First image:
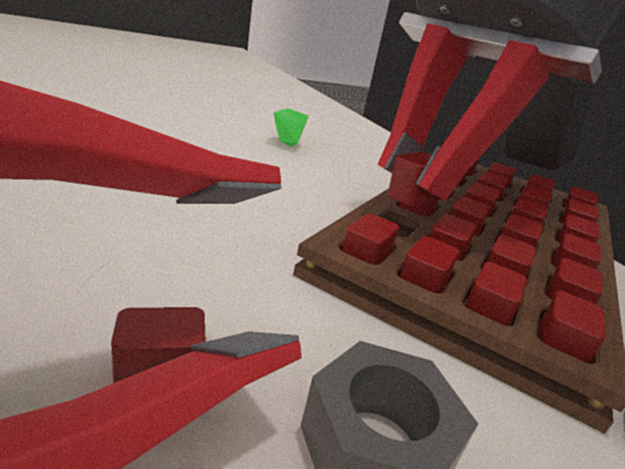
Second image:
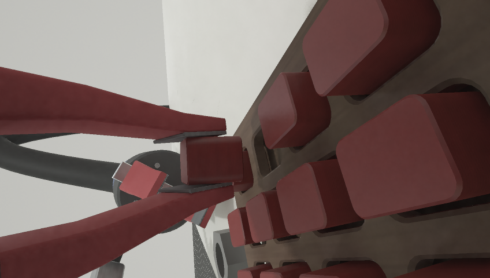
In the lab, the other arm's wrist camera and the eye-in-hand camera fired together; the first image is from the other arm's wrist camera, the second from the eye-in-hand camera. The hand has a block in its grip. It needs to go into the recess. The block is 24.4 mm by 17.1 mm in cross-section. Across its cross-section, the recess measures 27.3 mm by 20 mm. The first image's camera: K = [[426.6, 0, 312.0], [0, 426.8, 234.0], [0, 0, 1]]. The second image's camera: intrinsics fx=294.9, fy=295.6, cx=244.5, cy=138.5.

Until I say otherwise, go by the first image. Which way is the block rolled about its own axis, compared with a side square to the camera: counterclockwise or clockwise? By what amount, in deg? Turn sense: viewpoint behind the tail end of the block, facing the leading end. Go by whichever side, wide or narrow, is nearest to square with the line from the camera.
32° clockwise

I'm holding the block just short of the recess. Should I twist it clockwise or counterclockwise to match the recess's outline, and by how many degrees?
Counterclockwise, 17 degrees.

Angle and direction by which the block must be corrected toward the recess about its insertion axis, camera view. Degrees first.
17° counterclockwise

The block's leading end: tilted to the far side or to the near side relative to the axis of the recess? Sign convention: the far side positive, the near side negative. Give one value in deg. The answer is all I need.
-1

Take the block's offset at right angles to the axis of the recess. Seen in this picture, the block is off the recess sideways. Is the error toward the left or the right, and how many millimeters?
Toward the right, 4.0 mm

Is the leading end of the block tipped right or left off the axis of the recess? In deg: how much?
4° right
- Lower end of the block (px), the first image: (412, 197)
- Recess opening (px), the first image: (396, 222)
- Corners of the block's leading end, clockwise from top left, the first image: (385, 195), (413, 188), (439, 199), (411, 207)
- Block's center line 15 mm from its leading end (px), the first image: (419, 169)
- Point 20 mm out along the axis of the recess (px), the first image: (407, 187)
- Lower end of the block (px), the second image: (234, 159)
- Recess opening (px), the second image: (264, 149)
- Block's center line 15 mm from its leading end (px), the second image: (197, 161)
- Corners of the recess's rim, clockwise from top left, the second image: (270, 114), (282, 161), (259, 179), (250, 139)
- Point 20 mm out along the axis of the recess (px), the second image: (220, 153)
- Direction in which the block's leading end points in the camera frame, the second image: [0.95, -0.03, 0.31]
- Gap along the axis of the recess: 15.0 mm
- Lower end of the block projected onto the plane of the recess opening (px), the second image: (268, 155)
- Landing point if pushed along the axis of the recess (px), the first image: (404, 223)

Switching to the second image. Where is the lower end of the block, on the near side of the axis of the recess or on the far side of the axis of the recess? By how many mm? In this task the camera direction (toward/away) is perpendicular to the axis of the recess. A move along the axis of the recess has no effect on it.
3.1 mm to the near side

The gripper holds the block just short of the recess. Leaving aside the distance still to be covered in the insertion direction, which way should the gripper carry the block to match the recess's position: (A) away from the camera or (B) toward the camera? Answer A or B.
A
